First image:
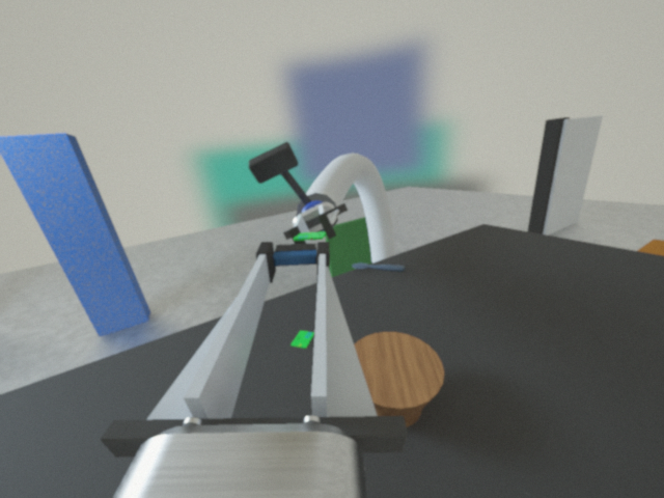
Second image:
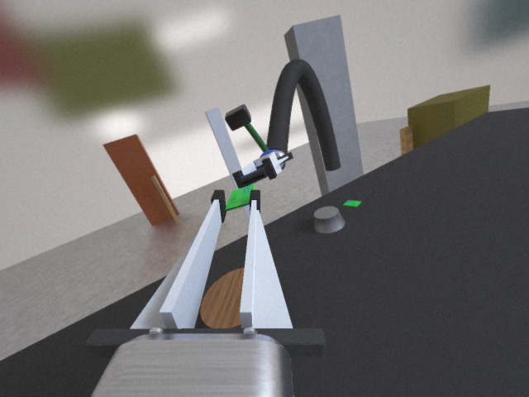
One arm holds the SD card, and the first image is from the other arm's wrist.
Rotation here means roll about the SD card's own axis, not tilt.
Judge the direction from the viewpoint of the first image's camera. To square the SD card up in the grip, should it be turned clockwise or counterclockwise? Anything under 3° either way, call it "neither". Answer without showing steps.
Counterclockwise

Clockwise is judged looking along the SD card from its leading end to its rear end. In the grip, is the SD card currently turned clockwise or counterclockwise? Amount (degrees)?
Clockwise, 23°

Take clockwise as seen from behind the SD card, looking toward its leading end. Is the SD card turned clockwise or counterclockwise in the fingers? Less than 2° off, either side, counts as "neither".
Counterclockwise

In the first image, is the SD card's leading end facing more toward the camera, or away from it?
Toward
